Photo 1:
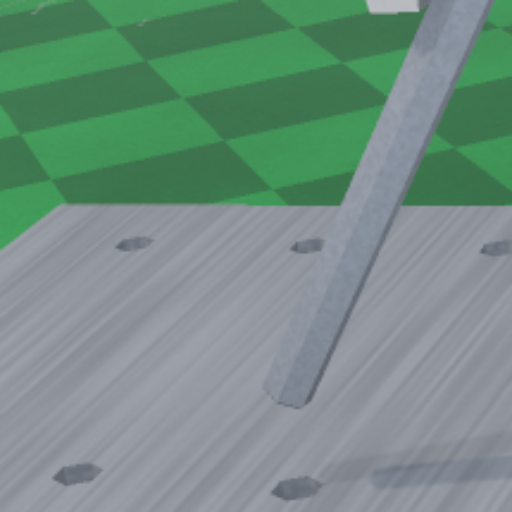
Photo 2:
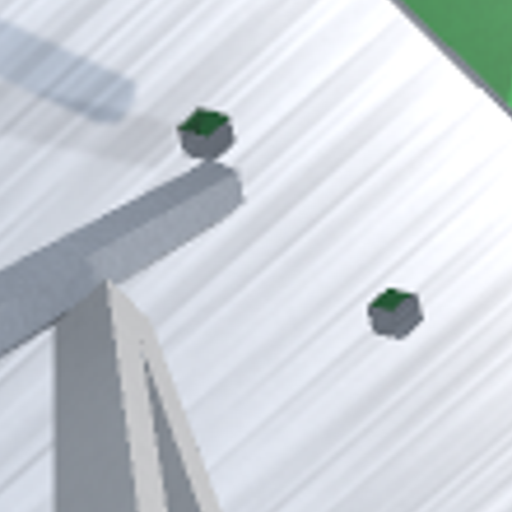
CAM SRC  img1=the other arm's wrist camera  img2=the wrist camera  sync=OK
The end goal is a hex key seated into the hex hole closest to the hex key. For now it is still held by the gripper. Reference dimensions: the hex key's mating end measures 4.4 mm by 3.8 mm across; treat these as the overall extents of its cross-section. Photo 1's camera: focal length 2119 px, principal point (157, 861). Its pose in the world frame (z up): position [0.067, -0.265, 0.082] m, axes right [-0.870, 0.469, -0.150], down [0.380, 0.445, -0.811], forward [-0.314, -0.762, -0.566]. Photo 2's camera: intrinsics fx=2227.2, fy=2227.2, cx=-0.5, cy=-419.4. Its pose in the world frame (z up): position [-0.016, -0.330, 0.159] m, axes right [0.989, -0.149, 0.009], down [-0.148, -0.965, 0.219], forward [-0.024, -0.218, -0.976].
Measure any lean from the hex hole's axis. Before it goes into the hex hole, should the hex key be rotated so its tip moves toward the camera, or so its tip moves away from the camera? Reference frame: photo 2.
It should be rotated so its tip moves toward the camera.
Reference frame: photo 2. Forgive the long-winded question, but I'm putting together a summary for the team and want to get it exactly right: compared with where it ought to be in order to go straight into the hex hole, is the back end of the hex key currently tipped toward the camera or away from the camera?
Toward
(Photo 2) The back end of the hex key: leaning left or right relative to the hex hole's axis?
Left
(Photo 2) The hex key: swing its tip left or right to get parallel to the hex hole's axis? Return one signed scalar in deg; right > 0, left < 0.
-20
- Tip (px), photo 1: (285, 395)
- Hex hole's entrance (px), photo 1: (297, 488)
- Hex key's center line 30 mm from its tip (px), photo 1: (441, 48)
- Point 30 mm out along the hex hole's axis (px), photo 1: (252, 126)
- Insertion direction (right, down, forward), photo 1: [0.15, 0.81, 0.57]
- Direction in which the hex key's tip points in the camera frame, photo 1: [-0.34, 0.70, 0.63]
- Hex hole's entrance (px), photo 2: (206, 135)
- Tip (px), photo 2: (217, 189)
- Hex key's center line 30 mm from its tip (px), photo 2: (60, 279)
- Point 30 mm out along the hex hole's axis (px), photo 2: (254, 358)
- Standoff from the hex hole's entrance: 8 mm
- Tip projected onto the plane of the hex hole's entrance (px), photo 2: (206, 136)
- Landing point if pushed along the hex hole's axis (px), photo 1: (297, 488)
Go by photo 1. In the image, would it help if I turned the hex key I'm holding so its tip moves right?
Yes
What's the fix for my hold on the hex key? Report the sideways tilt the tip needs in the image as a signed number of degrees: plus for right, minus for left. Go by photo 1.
28°
